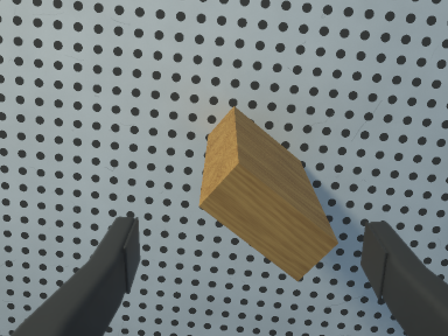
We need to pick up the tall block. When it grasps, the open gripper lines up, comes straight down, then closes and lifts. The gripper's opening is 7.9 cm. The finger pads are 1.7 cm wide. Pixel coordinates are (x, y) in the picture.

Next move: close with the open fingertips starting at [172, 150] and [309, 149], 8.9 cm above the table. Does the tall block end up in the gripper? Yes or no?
No
